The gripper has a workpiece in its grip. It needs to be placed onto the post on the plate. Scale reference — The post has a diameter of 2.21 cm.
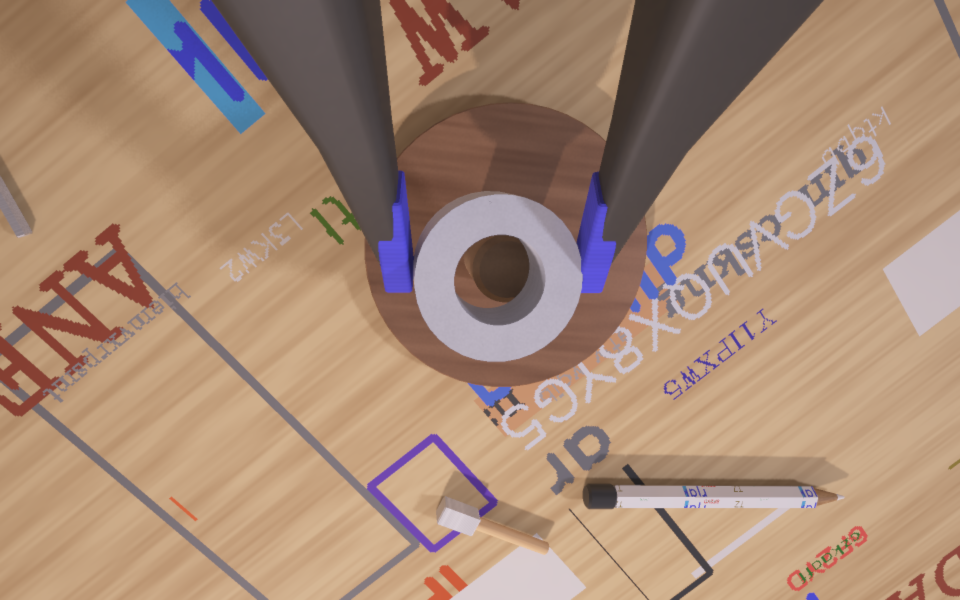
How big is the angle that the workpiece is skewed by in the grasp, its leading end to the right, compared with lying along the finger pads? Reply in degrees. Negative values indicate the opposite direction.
-6
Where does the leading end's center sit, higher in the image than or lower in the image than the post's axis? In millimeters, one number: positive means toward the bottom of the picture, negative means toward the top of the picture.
-1.1
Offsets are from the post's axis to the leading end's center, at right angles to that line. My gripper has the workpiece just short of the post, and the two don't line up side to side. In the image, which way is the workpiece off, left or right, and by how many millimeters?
Left, 6.3 mm
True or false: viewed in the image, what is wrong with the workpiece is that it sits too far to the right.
False
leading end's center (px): x=489, y=268
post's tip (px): x=508, y=269
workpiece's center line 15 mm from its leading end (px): x=497, y=277
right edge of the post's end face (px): x=536, y=269
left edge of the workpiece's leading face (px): x=412, y=270
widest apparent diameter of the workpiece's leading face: 151 px
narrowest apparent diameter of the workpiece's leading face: 146 px
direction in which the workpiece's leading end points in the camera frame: [-0.14, -0.23, 0.96]
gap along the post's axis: 1.8 mm
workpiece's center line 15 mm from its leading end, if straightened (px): x=496, y=278
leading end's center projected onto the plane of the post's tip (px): x=488, y=266
